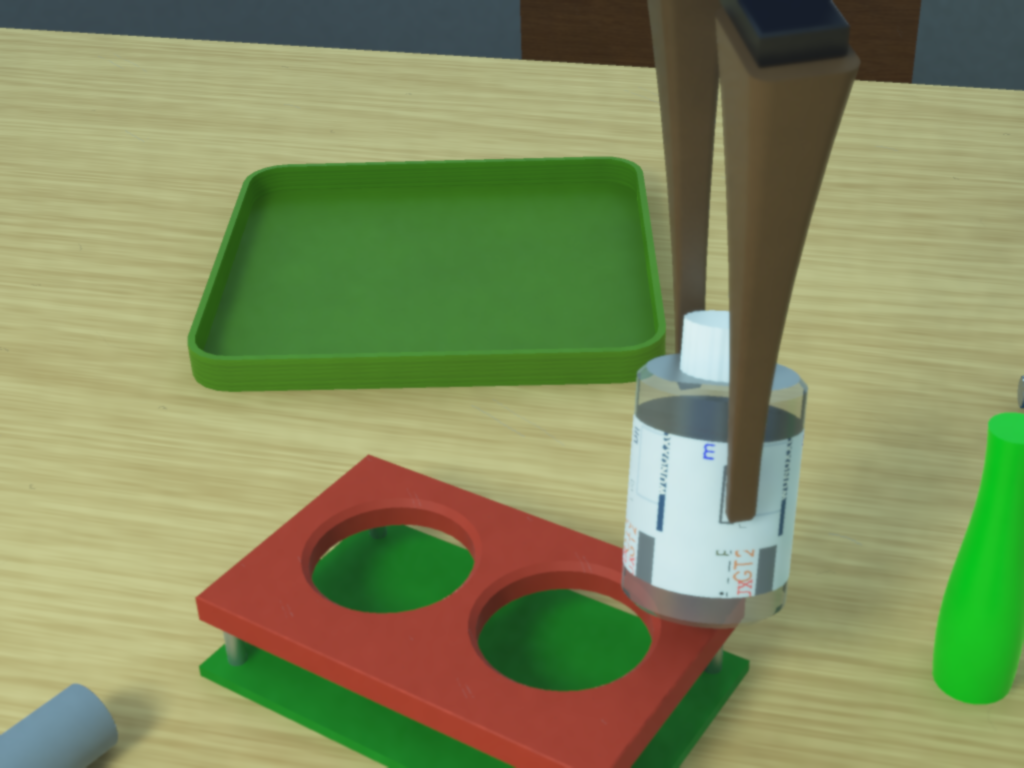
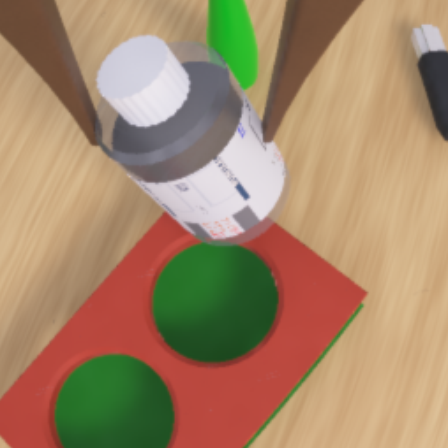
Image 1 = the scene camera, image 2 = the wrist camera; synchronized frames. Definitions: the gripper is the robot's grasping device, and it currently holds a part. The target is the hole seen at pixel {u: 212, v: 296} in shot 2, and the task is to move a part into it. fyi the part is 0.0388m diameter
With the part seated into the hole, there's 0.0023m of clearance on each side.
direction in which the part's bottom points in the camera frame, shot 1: [-0.05, 0.96, 0.26]
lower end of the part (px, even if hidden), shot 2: (234, 193)
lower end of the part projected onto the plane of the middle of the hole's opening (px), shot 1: (700, 631)

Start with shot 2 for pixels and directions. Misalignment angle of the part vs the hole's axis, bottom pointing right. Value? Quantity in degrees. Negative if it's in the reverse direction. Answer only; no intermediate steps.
14.7

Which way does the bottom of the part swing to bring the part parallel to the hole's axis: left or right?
left
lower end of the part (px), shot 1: (702, 597)

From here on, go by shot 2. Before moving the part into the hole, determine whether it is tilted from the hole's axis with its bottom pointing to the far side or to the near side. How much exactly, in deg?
near side, 11.4°
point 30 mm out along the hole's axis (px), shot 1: (562, 525)
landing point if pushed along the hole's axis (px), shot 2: (236, 204)
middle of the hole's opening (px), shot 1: (564, 622)
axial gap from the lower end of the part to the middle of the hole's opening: 0.0105 m
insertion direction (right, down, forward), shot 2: [0.15, 0.32, 0.94]

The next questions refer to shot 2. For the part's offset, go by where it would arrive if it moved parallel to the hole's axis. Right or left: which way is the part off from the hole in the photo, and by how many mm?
Right, 16.3 mm

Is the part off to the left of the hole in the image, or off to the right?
It's off to the right.
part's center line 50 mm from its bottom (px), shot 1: (720, 394)

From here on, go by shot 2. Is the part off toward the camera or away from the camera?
away from the camera
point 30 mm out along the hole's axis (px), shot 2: (201, 275)
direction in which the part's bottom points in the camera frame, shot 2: [0.43, 0.40, 0.81]

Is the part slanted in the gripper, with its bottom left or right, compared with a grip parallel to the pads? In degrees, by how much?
right, 23.5°
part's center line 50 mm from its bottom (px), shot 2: (164, 106)

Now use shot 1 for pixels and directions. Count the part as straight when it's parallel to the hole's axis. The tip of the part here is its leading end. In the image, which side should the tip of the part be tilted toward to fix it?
Right

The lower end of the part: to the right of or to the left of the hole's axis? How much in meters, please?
right, 0.0330 m
